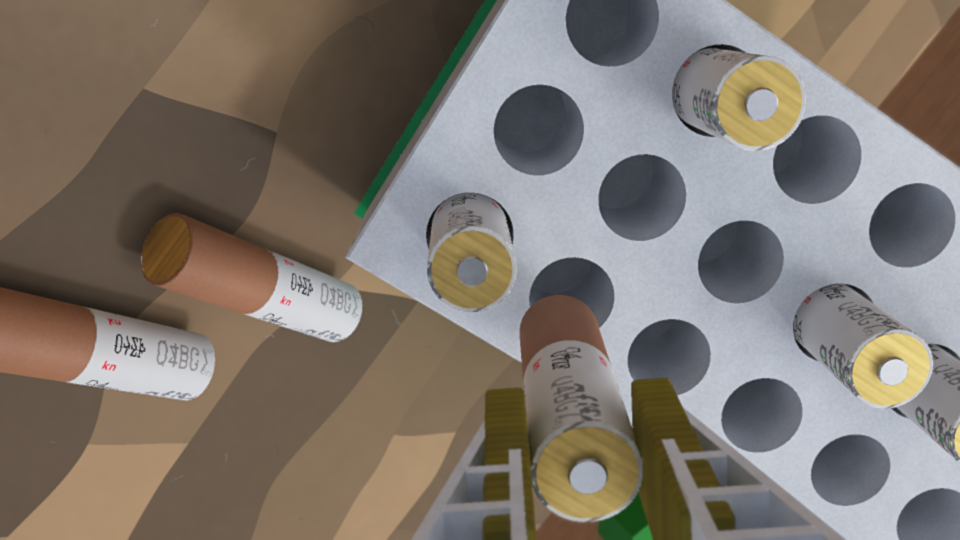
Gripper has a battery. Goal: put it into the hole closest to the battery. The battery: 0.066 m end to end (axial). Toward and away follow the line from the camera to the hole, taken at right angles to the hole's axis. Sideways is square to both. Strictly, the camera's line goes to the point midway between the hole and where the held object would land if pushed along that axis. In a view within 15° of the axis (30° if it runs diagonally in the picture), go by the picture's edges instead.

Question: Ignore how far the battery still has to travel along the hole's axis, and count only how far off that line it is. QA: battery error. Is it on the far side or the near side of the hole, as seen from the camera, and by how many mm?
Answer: Far side, 3.6 mm
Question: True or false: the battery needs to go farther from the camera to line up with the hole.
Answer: False
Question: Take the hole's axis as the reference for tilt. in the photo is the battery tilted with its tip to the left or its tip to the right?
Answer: right
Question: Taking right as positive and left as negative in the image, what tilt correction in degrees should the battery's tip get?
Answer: -2°
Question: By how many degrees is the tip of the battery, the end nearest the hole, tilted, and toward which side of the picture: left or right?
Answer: 2° to the right
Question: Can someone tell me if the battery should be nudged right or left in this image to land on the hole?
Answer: It should be nudged right.
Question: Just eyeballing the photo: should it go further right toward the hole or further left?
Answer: It should go further right.
